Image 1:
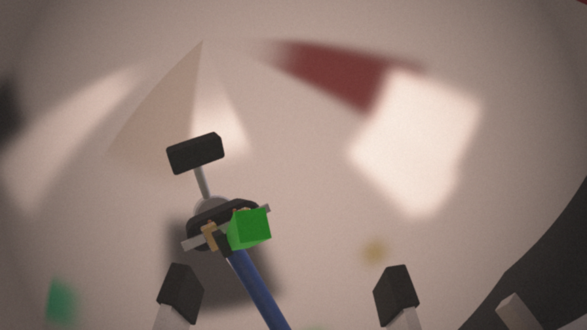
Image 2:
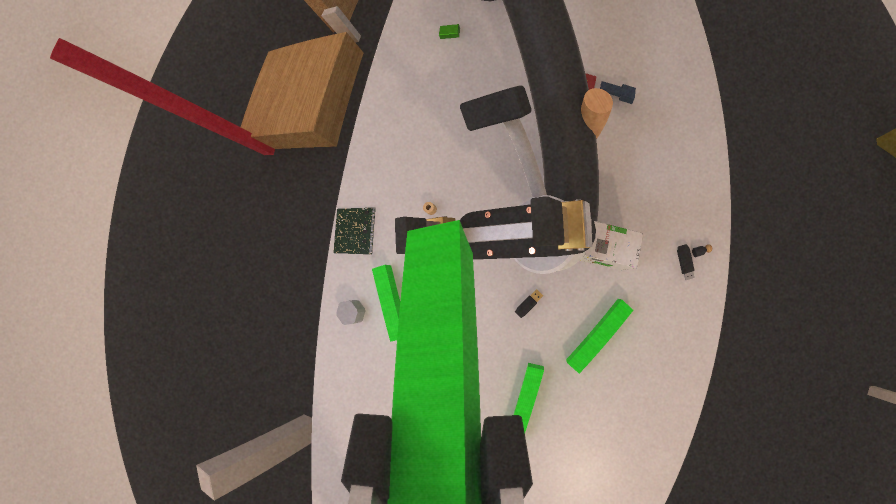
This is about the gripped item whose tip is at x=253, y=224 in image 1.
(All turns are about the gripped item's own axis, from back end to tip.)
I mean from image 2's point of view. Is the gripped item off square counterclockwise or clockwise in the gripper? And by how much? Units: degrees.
counterclockwise, 17°
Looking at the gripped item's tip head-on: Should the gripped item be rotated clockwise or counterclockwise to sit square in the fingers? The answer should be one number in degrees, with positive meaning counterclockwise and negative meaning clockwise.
17
